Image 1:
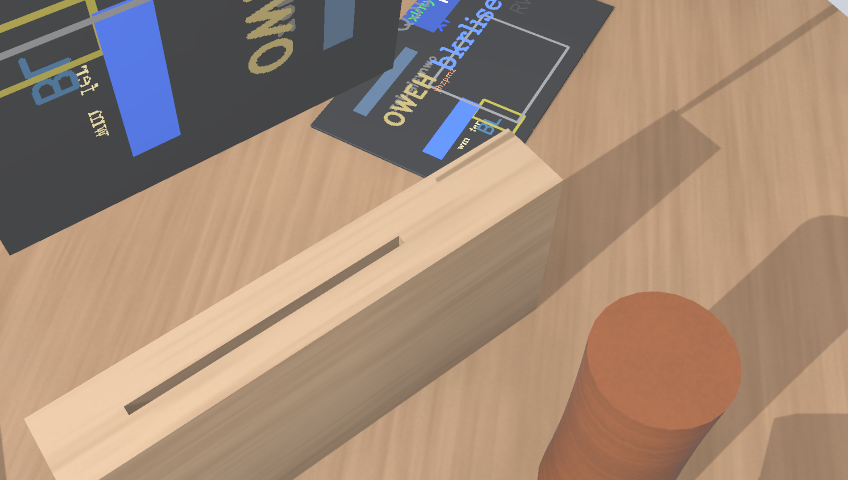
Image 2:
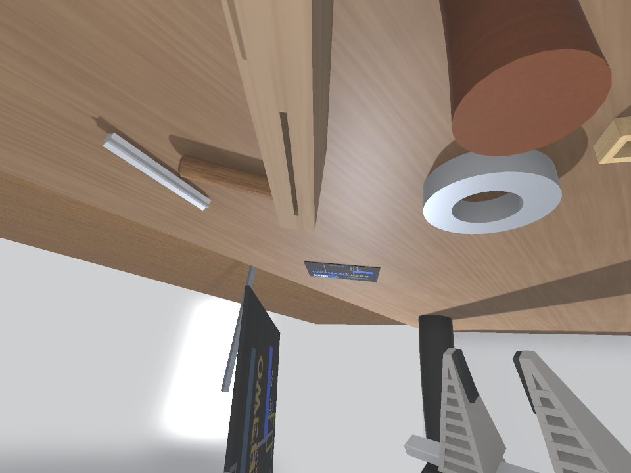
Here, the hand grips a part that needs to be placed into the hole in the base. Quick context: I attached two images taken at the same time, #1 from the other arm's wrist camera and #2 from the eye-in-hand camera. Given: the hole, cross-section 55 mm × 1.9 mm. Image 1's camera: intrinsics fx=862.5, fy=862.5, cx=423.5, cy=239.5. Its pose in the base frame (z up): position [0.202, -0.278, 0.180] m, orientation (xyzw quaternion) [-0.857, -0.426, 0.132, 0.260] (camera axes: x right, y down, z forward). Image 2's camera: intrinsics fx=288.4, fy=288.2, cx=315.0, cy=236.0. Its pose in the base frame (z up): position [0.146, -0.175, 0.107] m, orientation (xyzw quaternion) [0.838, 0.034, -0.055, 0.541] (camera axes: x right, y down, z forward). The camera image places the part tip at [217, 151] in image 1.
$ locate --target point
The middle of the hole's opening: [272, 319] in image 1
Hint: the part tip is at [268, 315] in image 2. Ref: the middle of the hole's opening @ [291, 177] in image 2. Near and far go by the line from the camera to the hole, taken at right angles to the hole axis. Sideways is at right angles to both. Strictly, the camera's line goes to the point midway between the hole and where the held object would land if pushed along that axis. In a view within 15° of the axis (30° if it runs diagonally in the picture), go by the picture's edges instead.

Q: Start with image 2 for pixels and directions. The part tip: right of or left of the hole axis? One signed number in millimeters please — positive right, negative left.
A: 1
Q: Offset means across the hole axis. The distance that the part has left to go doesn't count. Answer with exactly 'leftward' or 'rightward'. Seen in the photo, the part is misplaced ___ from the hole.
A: rightward
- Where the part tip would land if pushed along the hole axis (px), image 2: [294, 178]
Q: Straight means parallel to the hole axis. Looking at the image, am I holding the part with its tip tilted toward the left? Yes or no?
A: Yes
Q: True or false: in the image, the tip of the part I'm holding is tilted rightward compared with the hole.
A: False
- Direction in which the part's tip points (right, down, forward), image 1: [-0.12, 0.50, 0.86]
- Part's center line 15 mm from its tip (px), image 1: [206, 72]
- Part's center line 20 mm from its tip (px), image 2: [261, 398]
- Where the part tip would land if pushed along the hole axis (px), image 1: [273, 325]
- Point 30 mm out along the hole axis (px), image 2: [275, 259]
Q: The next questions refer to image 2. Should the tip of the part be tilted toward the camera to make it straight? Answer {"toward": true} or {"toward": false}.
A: {"toward": true}
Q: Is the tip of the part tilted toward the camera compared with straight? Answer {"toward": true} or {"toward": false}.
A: {"toward": false}
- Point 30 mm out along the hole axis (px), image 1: [240, 218]
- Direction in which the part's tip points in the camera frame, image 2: [0.00, -0.89, 0.46]
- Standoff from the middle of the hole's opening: 46 mm
